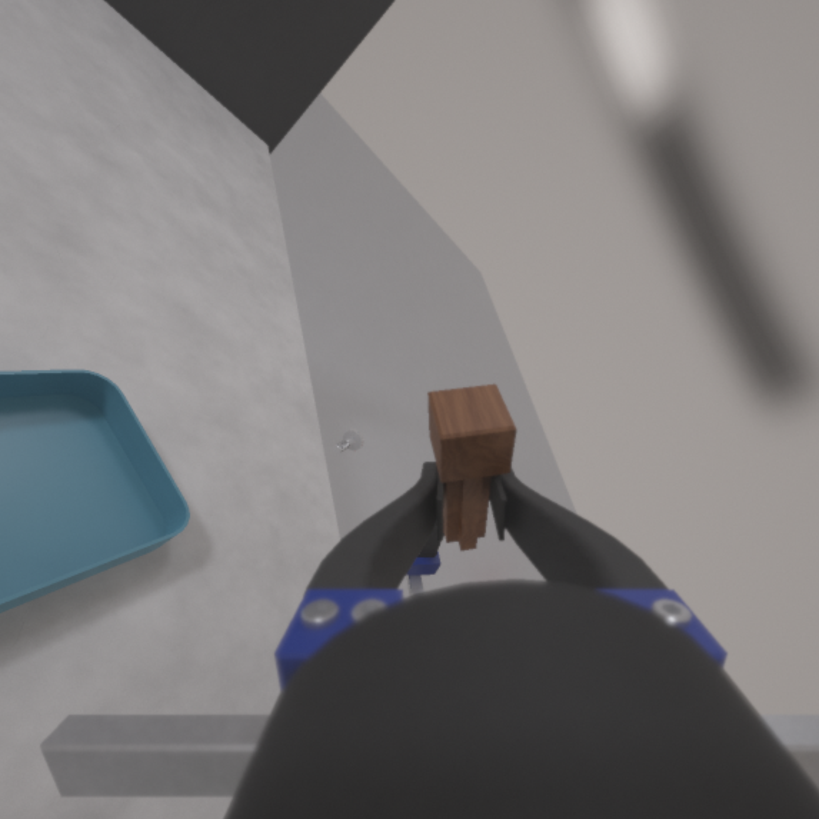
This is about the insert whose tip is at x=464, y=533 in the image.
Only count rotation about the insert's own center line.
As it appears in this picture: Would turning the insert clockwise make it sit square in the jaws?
yes
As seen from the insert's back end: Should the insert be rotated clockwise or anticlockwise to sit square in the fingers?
clockwise
